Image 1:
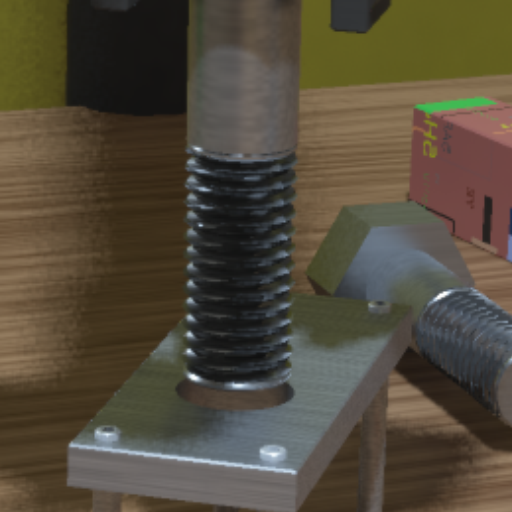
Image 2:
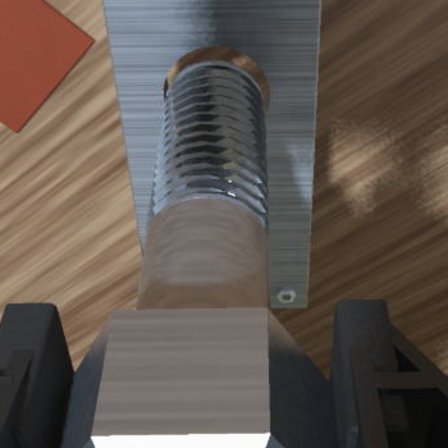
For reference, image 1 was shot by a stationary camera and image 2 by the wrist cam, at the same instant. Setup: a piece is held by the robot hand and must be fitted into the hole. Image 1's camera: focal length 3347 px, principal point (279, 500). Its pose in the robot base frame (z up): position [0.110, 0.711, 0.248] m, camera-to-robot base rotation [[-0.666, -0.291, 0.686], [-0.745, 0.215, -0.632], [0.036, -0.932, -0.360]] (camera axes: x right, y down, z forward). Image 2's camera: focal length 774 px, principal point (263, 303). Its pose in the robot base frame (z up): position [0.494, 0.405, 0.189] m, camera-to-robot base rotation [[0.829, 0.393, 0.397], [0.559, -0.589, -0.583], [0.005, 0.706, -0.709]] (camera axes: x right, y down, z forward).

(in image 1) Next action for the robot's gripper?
It's lined up and straight, so slide it straight in.
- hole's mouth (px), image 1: (235, 390)
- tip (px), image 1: (236, 375)
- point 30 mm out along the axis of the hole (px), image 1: (240, 229)
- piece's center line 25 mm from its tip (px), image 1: (239, 240)
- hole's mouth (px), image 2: (216, 96)
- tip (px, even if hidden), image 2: (215, 103)
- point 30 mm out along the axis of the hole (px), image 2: (210, 186)
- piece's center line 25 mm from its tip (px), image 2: (211, 178)
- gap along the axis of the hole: 2.9 mm
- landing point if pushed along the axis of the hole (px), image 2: (215, 96)
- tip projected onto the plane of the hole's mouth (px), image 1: (236, 390)

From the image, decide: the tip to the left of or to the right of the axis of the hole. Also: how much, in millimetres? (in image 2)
left, 0.2 mm

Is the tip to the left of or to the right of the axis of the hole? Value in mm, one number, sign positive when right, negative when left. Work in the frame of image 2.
-0.2
